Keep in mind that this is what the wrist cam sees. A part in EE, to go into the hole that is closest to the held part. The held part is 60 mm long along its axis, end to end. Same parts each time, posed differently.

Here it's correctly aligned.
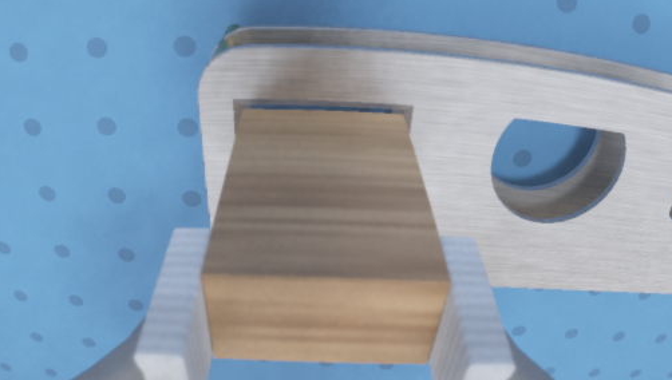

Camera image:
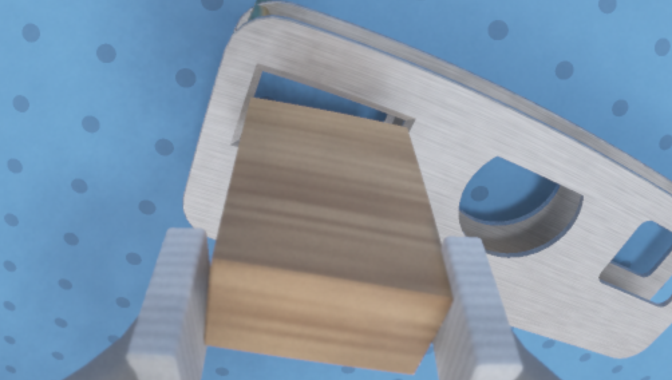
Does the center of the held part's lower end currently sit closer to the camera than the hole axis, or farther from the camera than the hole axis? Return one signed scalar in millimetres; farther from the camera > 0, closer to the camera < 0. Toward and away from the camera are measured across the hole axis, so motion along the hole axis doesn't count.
0.0

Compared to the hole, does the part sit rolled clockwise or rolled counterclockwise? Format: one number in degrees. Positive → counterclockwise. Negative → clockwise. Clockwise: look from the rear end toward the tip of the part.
+8.5

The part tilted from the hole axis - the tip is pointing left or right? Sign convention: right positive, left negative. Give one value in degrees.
0.0

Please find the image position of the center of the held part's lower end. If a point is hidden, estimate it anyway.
(321, 146)

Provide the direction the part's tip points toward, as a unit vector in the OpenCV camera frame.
[0.04, -0.69, 0.72]

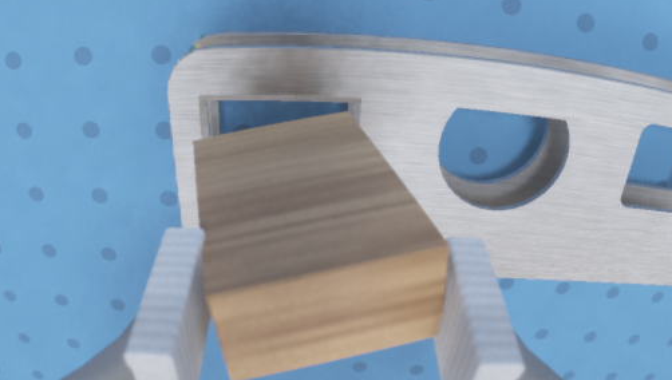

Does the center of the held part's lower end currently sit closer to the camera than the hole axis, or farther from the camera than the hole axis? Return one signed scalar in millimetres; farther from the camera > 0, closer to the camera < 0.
+0.1

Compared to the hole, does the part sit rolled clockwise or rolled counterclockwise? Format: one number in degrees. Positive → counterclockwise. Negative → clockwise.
+7.6

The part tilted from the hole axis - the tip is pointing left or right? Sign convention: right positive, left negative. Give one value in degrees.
-12.4

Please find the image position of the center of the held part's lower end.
(276, 160)

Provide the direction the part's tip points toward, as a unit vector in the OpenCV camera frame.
[-0.17, -0.62, 0.76]

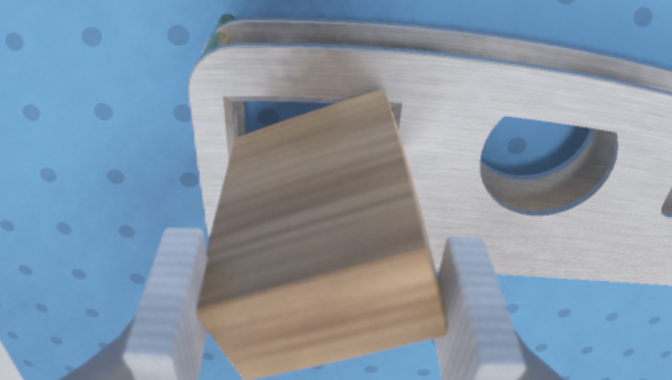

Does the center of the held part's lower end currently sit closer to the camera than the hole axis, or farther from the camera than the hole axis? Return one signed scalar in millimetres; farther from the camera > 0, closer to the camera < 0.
-0.1

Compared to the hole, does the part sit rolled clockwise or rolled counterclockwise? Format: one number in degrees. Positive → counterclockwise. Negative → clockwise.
+22.2

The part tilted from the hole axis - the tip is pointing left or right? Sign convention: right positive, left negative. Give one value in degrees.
-1.1

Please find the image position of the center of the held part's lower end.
(322, 146)

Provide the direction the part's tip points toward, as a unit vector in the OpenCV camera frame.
[0.04, -0.69, 0.72]

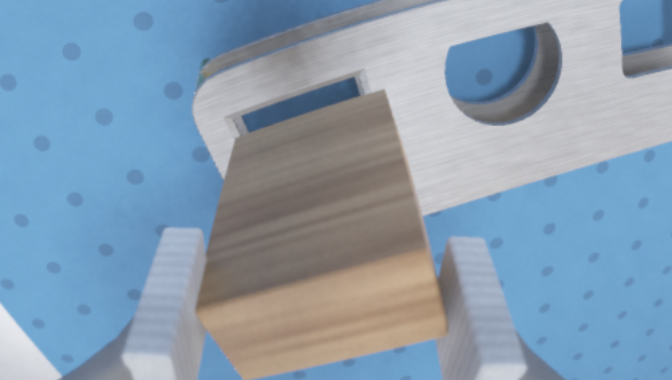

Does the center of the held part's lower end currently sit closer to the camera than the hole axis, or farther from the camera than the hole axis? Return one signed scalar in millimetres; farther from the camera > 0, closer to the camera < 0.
-7.3

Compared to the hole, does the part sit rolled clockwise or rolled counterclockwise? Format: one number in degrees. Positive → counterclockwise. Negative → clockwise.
+2.6

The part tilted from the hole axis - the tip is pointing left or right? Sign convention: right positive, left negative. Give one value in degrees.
+7.2

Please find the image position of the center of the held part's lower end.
(322, 146)

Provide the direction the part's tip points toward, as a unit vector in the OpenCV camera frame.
[0.04, -0.69, 0.72]
